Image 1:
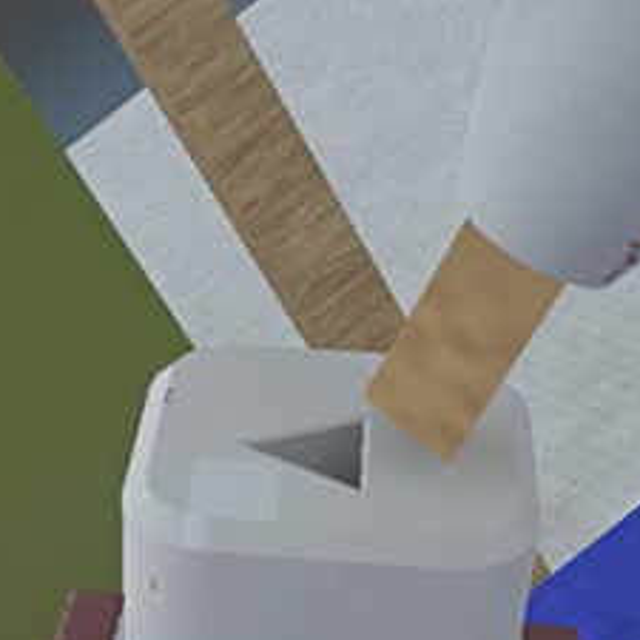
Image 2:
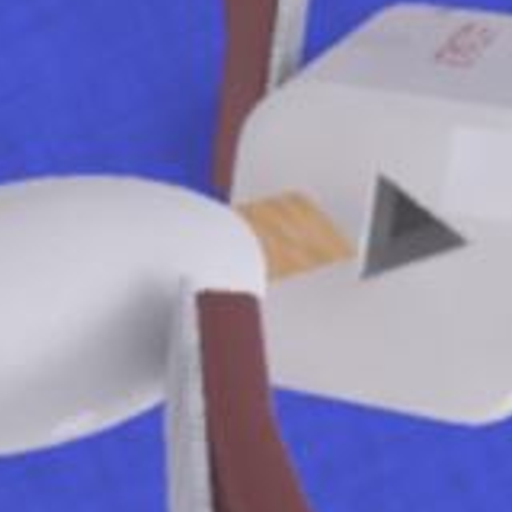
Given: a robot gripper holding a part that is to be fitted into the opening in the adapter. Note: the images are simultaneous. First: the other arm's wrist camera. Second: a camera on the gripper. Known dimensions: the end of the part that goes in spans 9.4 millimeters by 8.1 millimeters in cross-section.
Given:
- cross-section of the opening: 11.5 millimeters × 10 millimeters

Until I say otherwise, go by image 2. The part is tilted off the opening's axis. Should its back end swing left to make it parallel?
no
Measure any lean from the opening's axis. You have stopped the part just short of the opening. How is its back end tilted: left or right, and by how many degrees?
Left, 23°
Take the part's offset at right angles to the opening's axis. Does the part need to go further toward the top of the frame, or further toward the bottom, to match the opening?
Further toward the top
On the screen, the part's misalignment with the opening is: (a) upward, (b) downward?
(b) downward
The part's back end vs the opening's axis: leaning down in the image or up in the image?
up
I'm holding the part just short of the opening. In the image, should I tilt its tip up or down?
Up
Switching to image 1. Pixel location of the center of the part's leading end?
[419, 423]
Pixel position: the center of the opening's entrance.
[323, 448]
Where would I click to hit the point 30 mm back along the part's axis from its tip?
[622, 96]
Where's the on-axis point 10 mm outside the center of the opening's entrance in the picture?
[331, 339]
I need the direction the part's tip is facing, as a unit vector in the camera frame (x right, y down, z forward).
[-0.41, 0.67, 0.62]
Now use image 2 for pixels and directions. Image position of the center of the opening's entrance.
[401, 232]
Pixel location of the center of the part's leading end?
[318, 240]
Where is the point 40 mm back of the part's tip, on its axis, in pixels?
[54, 308]
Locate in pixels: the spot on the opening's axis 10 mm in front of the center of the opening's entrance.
[383, 257]
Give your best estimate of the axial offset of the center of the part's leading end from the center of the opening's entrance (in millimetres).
2.0 mm
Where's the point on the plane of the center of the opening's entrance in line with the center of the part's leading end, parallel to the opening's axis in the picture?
[322, 236]
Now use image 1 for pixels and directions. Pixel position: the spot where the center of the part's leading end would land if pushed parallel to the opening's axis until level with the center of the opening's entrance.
[416, 444]
